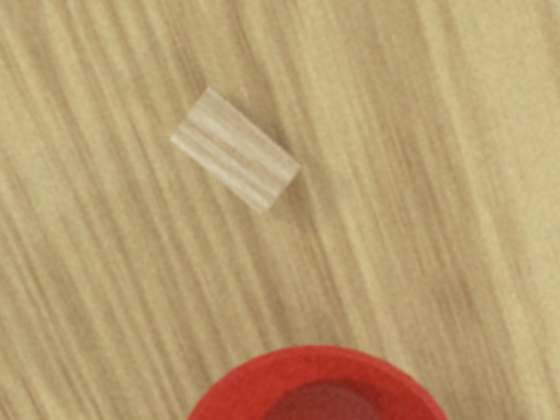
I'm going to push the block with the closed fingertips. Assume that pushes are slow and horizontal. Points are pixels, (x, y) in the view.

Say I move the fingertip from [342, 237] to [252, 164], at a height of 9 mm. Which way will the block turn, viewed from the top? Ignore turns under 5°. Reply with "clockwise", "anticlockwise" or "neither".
neither
